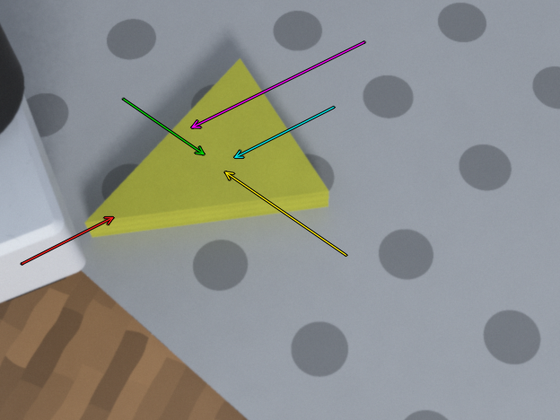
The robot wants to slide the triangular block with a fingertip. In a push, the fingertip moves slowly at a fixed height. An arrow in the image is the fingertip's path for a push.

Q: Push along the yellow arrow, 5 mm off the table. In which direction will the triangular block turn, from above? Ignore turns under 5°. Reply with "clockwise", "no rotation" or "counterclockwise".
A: counterclockwise
